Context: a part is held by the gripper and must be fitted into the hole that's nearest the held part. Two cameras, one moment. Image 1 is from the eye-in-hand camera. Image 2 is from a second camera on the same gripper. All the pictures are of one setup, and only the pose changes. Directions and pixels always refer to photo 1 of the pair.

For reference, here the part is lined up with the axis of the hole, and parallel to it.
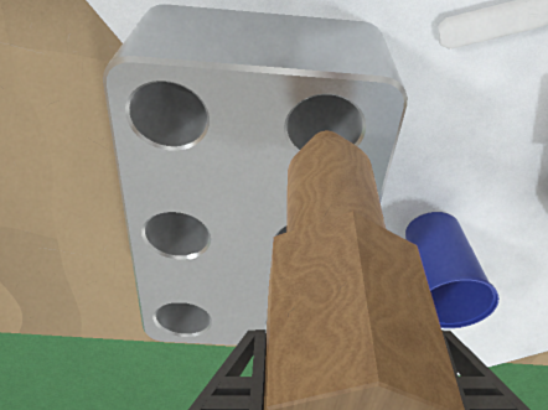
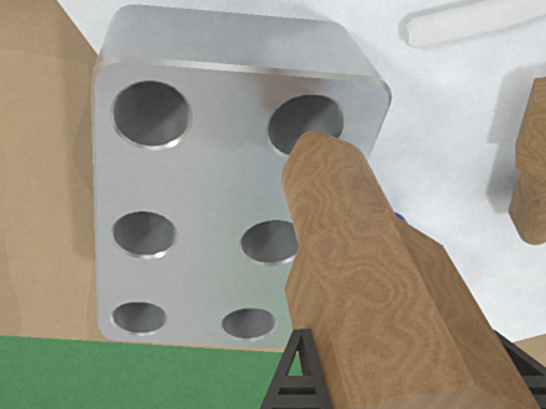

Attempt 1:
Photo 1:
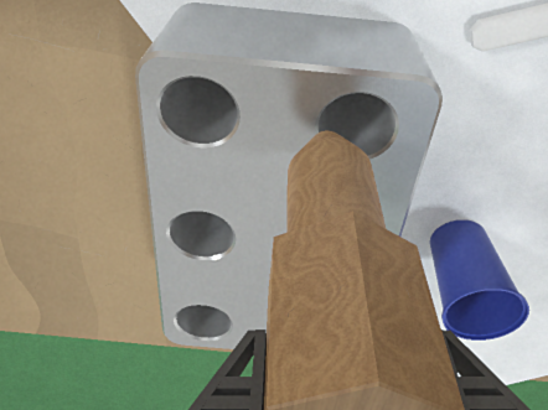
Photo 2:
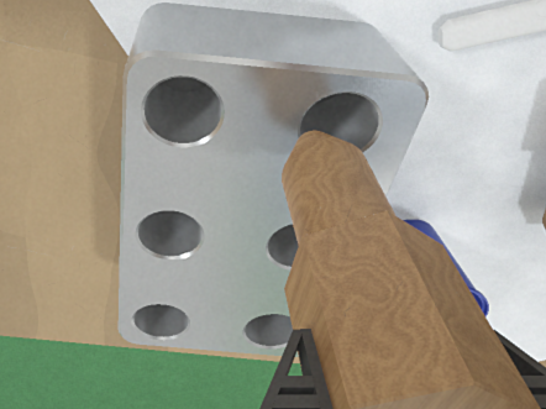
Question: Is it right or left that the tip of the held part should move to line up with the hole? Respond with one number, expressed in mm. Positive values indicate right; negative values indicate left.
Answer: +12.2
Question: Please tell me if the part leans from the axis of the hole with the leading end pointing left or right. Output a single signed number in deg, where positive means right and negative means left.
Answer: -2
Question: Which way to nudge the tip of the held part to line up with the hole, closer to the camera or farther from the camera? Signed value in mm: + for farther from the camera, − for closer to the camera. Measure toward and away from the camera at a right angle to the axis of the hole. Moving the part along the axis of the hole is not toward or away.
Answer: -0.4
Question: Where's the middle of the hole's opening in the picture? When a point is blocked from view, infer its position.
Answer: (356, 128)
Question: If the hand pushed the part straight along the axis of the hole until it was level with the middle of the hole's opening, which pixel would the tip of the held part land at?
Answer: (325, 132)

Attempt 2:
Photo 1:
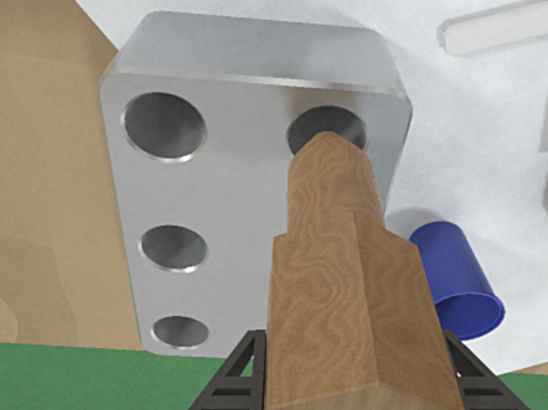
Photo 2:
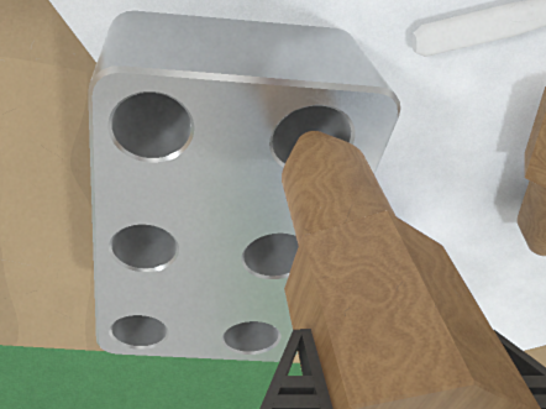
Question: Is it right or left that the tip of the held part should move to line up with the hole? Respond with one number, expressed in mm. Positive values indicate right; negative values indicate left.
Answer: +0.4
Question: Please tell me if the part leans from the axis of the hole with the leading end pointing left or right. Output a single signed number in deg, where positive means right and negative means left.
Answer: 0
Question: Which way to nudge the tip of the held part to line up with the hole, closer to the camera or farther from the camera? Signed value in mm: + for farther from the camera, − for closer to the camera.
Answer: 0.0
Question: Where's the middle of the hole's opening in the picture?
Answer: (327, 141)
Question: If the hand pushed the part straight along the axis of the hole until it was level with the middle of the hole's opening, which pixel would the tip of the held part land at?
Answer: (326, 141)

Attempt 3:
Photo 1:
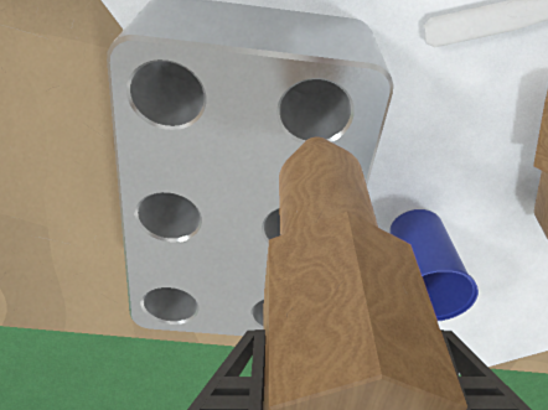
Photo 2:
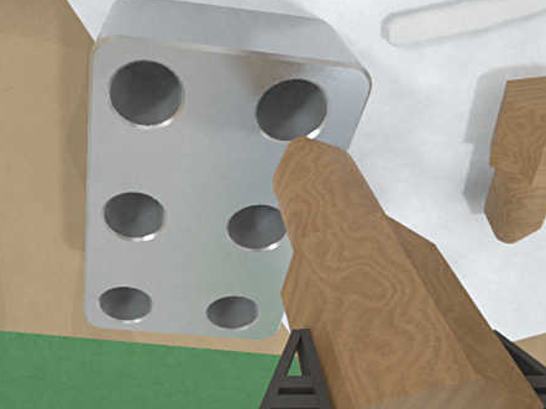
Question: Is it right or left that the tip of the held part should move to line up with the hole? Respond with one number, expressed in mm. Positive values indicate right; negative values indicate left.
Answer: +0.9
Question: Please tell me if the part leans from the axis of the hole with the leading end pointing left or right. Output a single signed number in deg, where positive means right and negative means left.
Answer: -2
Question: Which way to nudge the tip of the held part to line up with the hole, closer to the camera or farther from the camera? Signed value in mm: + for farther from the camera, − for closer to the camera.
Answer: -3.3
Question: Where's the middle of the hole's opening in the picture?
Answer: (315, 112)
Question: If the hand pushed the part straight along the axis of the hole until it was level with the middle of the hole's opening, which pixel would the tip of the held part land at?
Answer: (313, 119)

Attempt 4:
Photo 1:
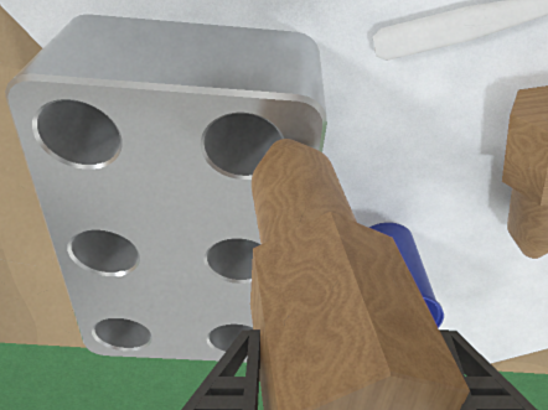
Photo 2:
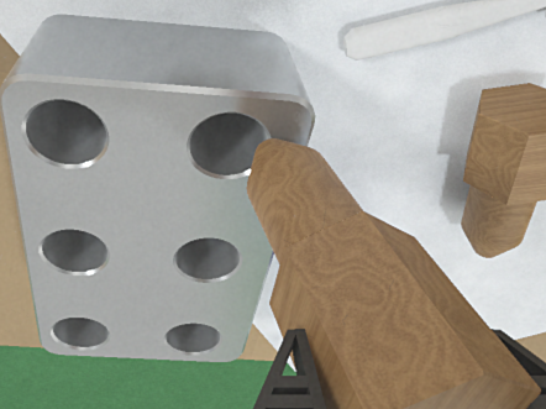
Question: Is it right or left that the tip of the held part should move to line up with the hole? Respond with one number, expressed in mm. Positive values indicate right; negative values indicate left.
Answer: -15.8
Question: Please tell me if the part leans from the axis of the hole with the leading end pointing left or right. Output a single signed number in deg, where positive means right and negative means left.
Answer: -10
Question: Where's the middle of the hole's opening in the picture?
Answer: (243, 147)
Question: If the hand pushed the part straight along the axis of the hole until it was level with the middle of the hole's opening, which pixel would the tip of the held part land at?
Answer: (284, 149)
